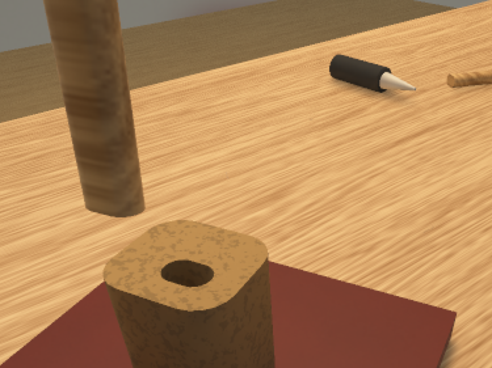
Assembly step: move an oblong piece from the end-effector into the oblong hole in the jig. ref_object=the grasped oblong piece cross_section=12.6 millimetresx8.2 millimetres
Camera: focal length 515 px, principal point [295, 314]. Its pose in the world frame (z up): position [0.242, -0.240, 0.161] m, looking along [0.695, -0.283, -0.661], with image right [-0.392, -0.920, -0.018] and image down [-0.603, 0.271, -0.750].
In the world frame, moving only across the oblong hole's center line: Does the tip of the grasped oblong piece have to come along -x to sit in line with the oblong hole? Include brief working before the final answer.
Move right ≈ 11.8 mm, along [-0.08, -1.00, 0.00]
Move to the far side ≈ 6.6 mm, along [1.00, -0.08, 0.00]
x: 11.8 × -0.08 + 6.6 × 1.0 = 5.7 mm
Answer: no
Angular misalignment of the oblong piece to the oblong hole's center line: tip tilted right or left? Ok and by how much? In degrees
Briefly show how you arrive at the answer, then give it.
Tip at [115, 206]
30 mm back along its center line: [86, 38]
If it were straight, that would be at [69, 43]
The difference has a component of 17.2 px right
At about 6.35 px/mm, that's 17.2 / 6.35 = 2.7 mm
Its back end leans asin(2.7 / 30) = 5° that way, so its tip points left
Answer: left, 5°
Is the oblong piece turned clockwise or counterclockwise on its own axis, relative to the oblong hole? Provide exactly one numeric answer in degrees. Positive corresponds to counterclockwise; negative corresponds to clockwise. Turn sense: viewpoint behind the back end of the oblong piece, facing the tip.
1
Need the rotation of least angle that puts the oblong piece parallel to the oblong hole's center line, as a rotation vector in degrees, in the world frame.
[-6, -5, 0]
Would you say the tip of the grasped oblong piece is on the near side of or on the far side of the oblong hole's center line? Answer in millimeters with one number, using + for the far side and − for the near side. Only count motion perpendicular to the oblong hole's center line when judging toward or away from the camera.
-6.6
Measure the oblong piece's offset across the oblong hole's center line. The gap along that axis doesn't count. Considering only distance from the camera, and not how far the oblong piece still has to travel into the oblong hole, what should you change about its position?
Move it farther from the camera
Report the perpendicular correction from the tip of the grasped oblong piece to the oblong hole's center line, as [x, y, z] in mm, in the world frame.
[5.7, -12.3, 0.0]
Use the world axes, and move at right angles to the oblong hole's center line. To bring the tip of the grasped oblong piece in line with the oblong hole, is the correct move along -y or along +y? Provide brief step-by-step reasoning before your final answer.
Move right ≈ 11.8 mm, along [-0.08, -1.00, 0.00]
Move to the far side ≈ 6.6 mm, along [1.00, -0.08, 0.00]
y: 11.8 × -1.0 + 6.6 × -0.08 = -12.3 mm
Answer: -y
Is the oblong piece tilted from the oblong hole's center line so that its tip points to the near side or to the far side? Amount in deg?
near side, 5°
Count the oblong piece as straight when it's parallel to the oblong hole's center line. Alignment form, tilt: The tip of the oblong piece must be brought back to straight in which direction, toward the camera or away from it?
The tip must be brought back 5° away from the camera.
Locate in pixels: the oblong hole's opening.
[187, 272]
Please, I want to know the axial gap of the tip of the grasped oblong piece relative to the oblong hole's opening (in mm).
24.2 mm
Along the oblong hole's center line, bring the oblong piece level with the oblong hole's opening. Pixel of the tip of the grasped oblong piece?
[141, 299]
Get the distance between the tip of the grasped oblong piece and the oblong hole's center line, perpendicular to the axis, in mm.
13.6 mm
